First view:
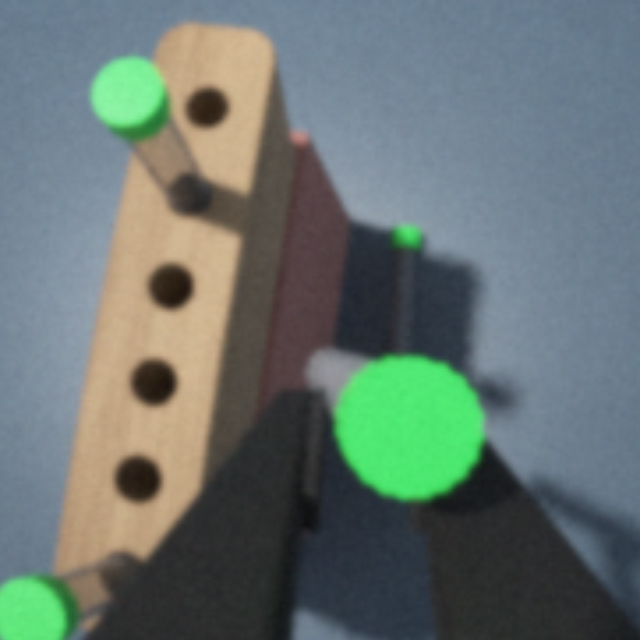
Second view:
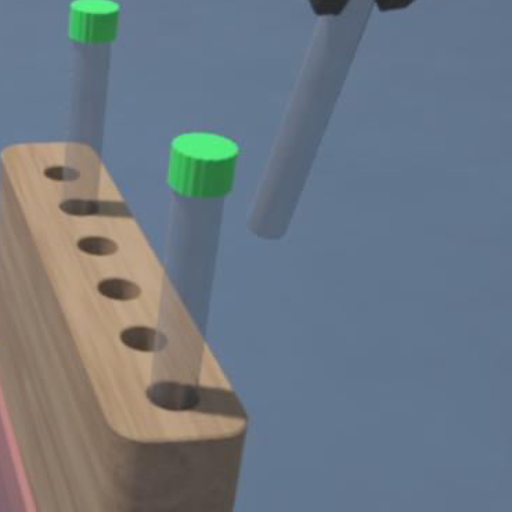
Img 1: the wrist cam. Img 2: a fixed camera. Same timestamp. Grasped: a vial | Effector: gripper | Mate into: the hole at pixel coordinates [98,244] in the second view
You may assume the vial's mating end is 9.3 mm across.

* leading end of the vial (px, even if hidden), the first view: (329, 372)
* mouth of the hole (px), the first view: (171, 286)
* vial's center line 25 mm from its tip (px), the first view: (340, 379)
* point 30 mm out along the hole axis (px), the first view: (137, 253)
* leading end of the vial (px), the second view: (265, 229)
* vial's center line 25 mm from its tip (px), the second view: (298, 139)
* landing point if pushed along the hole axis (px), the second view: (259, 266)
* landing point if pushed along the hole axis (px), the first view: (331, 377)

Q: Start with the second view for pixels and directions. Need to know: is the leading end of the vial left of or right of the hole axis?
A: right

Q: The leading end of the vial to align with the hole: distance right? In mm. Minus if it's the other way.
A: -38.7

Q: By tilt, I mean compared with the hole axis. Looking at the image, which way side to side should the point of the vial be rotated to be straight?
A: Right

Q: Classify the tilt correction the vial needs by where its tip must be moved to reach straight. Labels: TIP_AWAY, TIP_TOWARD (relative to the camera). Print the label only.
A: TIP_TOWARD

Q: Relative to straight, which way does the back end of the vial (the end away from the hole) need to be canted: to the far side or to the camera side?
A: Far side

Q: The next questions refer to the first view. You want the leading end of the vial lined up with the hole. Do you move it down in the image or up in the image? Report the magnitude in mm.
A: 18.5 mm up

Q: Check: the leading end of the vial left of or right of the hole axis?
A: right
